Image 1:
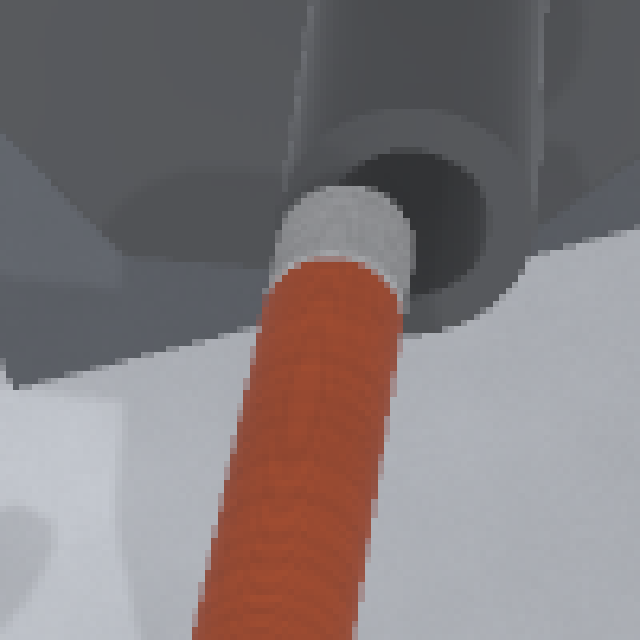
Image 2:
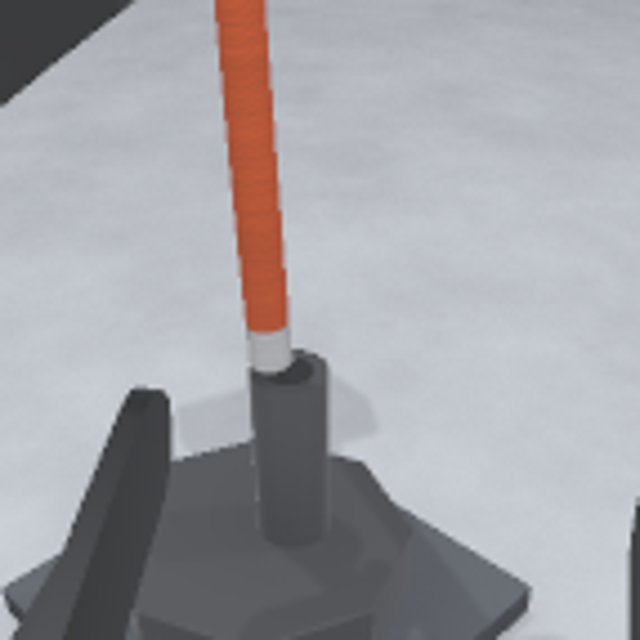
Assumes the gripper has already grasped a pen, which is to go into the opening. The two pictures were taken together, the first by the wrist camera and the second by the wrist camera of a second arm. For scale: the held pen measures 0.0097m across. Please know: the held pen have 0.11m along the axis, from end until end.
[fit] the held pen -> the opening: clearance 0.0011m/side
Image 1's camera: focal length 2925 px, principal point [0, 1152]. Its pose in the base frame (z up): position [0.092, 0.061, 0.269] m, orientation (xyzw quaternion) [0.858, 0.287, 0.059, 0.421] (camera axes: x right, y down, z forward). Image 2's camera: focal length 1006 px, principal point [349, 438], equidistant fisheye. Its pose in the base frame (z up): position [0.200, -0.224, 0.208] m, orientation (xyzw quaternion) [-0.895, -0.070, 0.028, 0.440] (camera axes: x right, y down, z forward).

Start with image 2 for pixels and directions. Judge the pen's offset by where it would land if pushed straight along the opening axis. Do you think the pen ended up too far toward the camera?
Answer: Yes

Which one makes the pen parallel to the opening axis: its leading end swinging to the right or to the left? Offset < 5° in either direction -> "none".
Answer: none

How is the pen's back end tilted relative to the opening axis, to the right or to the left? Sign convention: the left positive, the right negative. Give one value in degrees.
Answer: +3

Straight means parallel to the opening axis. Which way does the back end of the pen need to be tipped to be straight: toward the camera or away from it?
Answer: The back end needs to be tipped toward the camera.

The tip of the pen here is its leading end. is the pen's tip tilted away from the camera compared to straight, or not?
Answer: no
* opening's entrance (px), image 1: [406, 225]
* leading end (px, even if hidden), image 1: [347, 240]
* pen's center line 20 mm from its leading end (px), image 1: [318, 393]
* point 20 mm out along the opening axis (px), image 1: [391, 389]
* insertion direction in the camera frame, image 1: [0.14, -0.76, 0.64]
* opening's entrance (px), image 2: [288, 370]
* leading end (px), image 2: [271, 364]
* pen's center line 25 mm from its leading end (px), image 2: [262, 265]
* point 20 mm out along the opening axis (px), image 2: [286, 294]
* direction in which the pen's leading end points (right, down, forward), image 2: [0.04, 0.81, 0.59]
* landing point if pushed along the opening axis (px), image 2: [271, 374]
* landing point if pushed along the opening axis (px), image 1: [349, 219]
